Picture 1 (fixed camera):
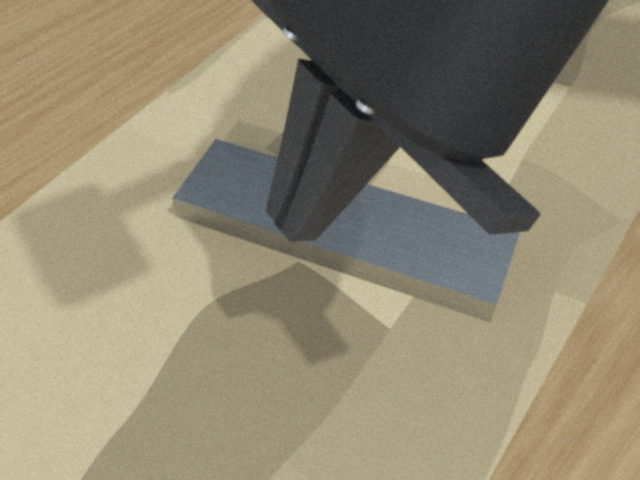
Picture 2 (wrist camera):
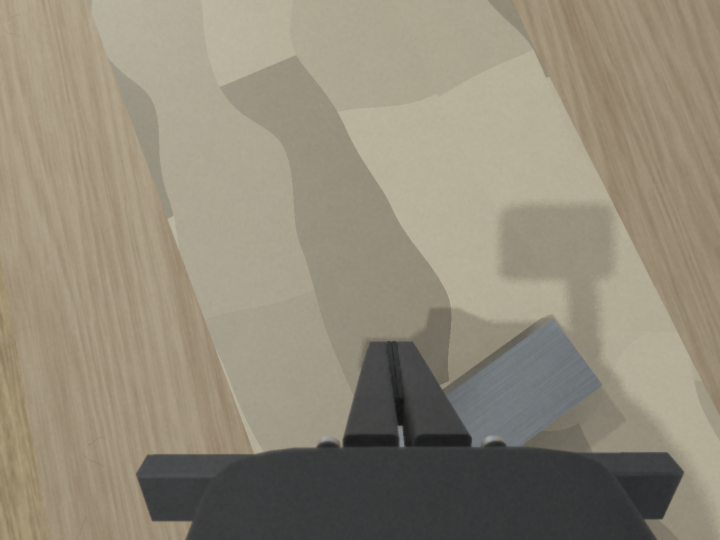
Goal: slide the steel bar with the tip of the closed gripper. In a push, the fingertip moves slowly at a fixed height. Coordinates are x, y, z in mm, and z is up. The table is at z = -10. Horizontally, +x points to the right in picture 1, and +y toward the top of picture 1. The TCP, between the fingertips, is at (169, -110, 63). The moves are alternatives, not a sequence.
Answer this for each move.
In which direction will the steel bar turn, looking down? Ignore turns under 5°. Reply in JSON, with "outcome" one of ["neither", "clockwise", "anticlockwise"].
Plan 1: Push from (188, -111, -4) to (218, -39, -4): {"outcome": "anticlockwise"}
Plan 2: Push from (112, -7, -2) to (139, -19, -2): {"outcome": "neither"}
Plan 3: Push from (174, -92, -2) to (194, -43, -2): {"outcome": "anticlockwise"}
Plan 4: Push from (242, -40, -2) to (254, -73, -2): {"outcome": "clockwise"}
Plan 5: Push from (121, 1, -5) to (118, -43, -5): {"outcome": "anticlockwise"}
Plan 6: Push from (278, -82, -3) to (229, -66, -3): {"outcome": "neither"}
